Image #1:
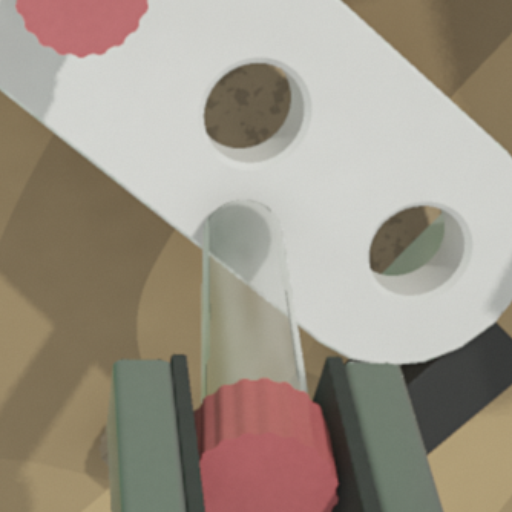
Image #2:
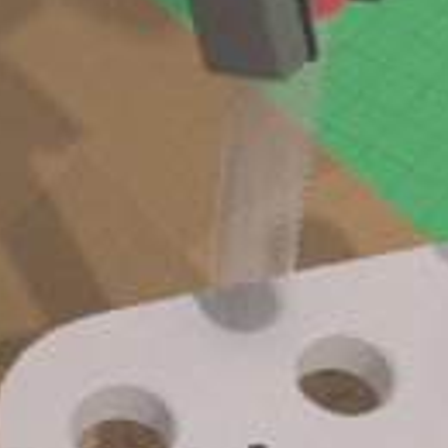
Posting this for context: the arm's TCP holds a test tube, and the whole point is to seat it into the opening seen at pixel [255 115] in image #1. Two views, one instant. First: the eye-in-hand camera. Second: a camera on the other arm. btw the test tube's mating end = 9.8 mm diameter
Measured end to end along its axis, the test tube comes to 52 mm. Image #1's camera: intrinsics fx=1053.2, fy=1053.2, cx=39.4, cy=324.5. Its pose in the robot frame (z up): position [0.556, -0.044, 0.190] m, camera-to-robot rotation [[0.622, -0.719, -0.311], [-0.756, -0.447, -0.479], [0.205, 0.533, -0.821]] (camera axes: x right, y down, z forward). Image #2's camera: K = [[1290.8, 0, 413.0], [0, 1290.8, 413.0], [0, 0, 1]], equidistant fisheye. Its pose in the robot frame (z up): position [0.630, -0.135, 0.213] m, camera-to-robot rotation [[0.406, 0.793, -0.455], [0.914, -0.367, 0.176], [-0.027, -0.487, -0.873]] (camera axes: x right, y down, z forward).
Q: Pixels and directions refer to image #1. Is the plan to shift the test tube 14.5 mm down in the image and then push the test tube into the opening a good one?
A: Not yet. That move goes the wrong way. Swing the test tube's tail end 8° right and 6° up in the image, pivoting on its tip. Shift the test tube 14.5 mm up in the image. Then push it straight in.
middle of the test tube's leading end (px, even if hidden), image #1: (242, 233)
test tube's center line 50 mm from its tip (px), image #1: (260, 481)
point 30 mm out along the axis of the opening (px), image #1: (316, 184)
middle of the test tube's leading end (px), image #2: (247, 307)
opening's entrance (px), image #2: (345, 370)
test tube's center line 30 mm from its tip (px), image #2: (273, 100)
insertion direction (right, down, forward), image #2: [-0.21, 0.57, 0.80]
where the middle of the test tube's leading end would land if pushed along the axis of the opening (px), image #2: (246, 311)
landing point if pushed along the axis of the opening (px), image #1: (240, 230)
